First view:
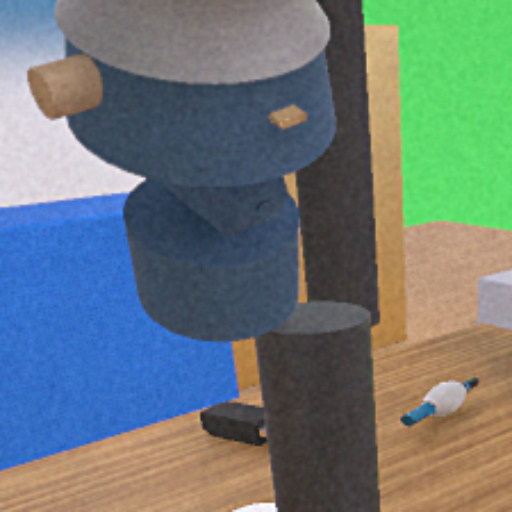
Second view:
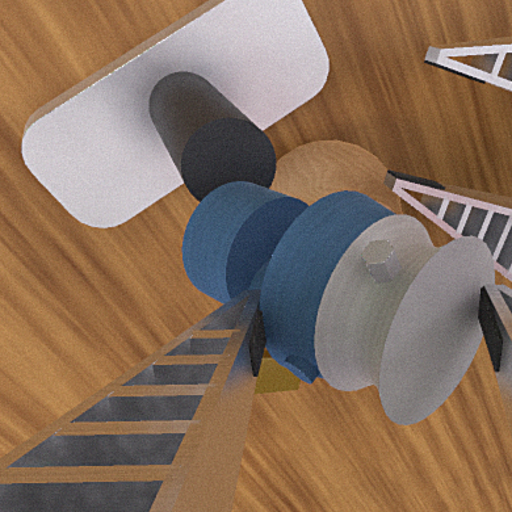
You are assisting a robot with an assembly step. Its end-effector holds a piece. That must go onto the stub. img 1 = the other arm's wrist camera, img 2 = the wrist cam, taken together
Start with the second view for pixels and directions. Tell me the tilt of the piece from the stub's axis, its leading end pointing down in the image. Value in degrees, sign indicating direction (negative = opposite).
0
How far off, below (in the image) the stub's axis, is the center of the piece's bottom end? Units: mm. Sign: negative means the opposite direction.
17.1
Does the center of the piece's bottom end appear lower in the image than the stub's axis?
yes
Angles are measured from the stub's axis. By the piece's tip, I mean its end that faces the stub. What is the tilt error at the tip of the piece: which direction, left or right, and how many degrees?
Left, 25°
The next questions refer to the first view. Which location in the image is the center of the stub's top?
(311, 316)
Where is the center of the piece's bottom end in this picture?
(219, 289)
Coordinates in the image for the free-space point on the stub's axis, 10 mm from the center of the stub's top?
(306, 265)
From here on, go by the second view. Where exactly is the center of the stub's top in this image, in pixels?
(230, 166)
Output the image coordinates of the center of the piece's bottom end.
(233, 240)
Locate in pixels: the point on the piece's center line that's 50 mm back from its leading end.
(386, 308)
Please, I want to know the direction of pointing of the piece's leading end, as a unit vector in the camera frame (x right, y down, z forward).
[-0.76, -0.33, 0.56]
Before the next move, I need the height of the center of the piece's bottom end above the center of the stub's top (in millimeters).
6.6 mm
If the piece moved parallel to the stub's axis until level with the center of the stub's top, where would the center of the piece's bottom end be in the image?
(227, 230)
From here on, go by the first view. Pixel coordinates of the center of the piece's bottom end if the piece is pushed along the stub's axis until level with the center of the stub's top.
(224, 323)
